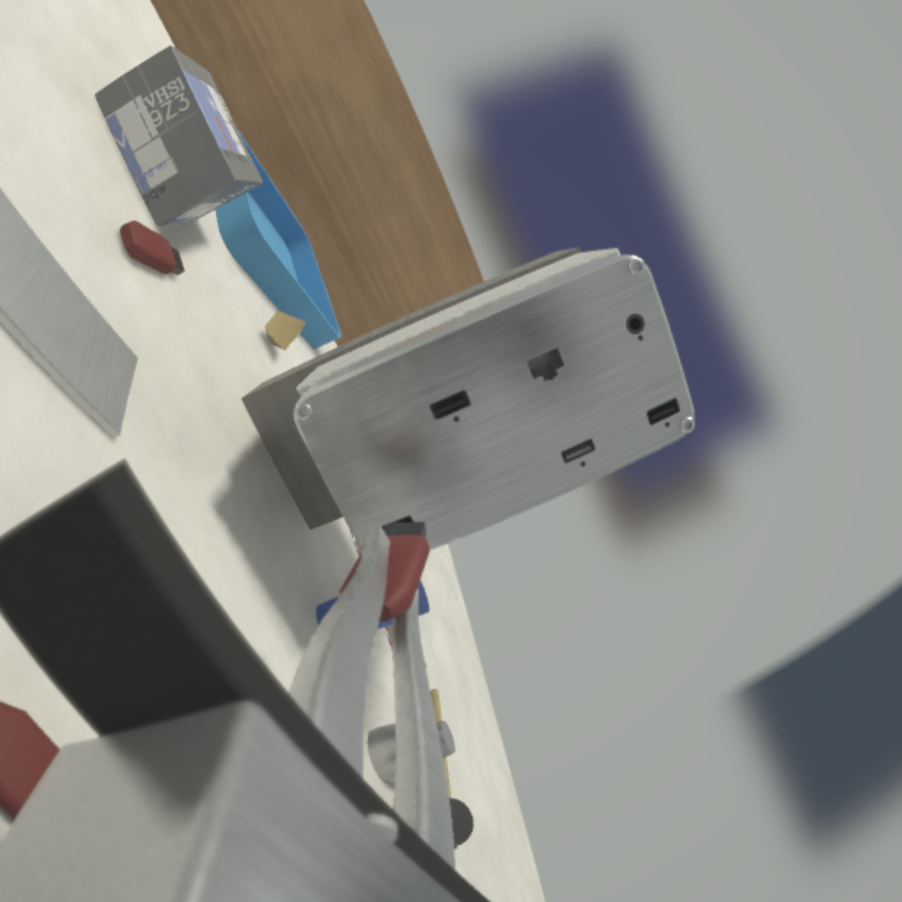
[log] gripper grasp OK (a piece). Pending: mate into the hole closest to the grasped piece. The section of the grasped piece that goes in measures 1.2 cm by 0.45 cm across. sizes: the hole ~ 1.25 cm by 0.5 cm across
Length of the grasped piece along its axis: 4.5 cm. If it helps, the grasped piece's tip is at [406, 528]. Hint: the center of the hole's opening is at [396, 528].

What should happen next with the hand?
Tilt the piece's back end 11° right, pivoting on its tip. Twist it 17° counterclockwise, as seen from its back end. Shift the piece 3.3 mm left and 14.1 mm to the far side. Then guide it straight in.
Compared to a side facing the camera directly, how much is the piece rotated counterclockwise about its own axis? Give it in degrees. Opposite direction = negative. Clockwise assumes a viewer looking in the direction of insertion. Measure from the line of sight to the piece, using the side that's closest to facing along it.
+29
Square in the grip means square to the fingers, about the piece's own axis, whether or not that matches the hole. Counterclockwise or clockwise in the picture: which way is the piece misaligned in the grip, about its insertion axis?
clockwise
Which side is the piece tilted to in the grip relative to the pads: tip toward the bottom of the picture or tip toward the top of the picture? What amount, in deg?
down, 4°
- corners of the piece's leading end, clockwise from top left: [386, 522], [425, 521], [426, 534], [388, 535]
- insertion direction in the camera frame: [0.01, -0.24, 0.97]
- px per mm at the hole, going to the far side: 2.5
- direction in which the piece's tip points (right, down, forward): [0.21, -0.26, 0.94]
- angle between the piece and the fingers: 11°
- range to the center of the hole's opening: 20.3 cm
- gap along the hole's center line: 29.4 mm
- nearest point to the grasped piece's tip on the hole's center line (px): [394, 568]
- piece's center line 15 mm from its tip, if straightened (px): [406, 551]
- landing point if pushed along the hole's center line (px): [407, 492]
